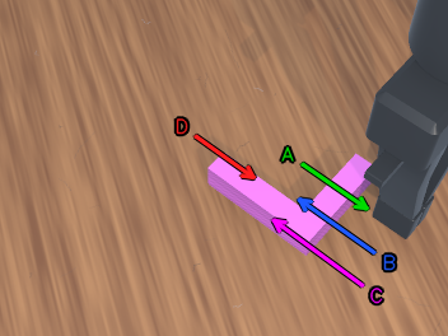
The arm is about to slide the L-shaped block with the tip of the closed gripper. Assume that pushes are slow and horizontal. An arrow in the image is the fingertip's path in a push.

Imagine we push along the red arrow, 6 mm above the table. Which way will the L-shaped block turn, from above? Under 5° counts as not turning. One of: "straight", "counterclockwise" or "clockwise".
straight
